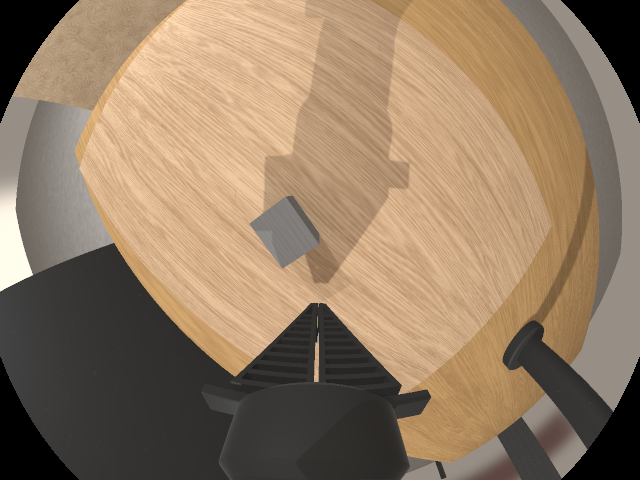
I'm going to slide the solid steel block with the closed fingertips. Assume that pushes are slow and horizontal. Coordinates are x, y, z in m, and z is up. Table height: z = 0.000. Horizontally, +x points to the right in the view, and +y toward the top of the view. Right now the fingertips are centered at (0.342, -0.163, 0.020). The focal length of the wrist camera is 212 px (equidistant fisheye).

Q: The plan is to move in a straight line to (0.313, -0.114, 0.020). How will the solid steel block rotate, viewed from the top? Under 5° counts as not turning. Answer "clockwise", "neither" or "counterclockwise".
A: clockwise
